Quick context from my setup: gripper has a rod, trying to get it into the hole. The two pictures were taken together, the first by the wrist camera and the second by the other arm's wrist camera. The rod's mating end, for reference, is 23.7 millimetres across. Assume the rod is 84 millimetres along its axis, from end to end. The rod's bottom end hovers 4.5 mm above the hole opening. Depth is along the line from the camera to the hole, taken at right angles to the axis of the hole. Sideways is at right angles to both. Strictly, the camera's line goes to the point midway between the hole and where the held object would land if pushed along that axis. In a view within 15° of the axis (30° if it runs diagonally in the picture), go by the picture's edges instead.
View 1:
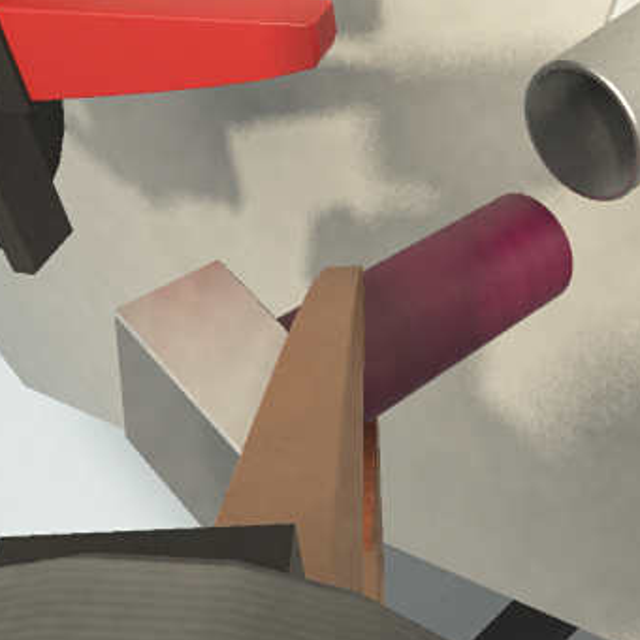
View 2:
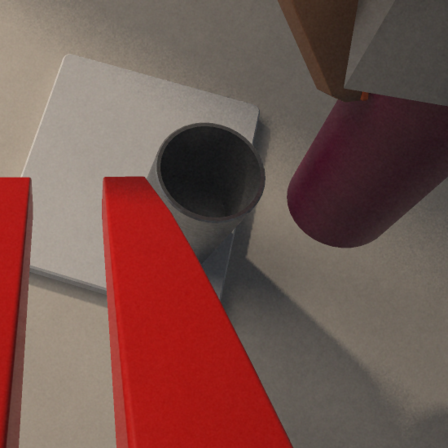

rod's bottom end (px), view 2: (339, 200)
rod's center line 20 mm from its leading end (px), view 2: (372, 160)

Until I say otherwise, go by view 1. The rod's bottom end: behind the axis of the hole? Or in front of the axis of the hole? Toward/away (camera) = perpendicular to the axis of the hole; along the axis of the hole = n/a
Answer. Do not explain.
behind

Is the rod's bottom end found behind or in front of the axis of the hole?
behind
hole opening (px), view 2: (210, 170)
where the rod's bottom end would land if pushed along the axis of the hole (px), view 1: (542, 236)
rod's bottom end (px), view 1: (527, 247)
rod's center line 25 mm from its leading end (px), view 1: (443, 298)
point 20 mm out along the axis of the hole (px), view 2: (237, 128)
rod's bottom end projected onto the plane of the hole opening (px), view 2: (330, 207)
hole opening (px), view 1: (579, 134)

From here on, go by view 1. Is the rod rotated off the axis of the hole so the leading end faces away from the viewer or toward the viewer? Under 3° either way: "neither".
away

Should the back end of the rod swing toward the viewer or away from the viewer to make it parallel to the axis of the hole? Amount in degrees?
7° away
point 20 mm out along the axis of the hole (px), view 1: (505, 188)

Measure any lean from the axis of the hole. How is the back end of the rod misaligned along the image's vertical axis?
Tilted up

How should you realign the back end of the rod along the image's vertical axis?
Tilt it down
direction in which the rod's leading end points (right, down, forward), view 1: [0.69, -0.48, 0.54]

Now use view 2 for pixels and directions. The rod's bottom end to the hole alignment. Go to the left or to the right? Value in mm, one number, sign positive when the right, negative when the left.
-27.1
